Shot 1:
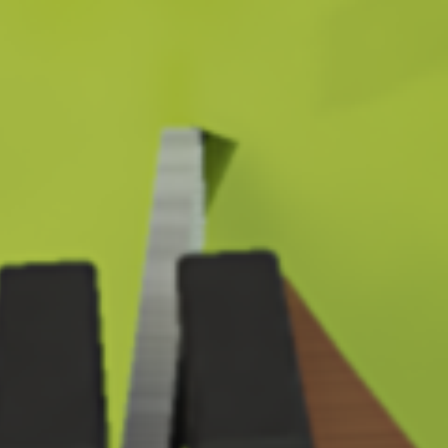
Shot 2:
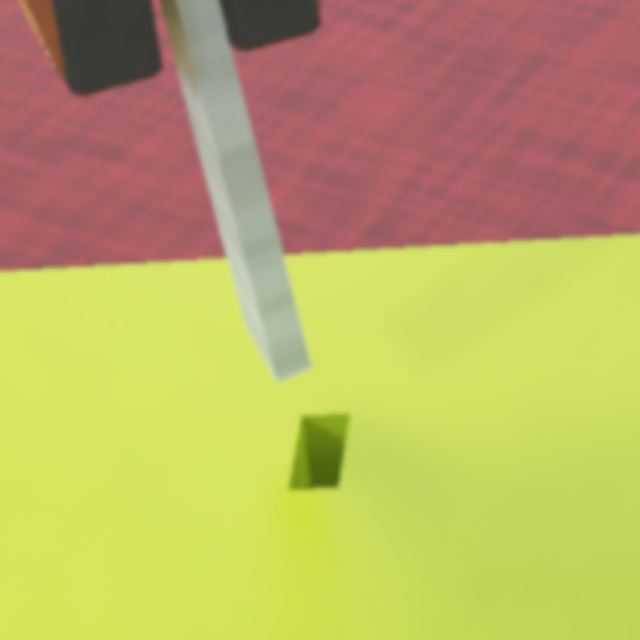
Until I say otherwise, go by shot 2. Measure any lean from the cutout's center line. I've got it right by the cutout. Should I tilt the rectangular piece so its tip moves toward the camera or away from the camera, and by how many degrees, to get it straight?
Tip toward the camera, 3°
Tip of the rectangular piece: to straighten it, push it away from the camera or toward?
Toward
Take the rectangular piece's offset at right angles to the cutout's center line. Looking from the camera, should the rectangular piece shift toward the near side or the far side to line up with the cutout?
Near side
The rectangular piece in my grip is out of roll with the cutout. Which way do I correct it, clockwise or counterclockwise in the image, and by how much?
Clockwise, by 25°.
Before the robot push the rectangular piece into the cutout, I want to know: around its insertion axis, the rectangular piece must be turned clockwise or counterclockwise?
Clockwise
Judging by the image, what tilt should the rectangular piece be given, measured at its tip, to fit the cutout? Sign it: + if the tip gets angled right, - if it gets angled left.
-5°
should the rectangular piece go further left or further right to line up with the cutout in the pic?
further right
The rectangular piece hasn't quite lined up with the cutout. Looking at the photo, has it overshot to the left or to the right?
It has overshot to the left.
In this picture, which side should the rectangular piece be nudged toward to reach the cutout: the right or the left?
It should be nudged toward the right.
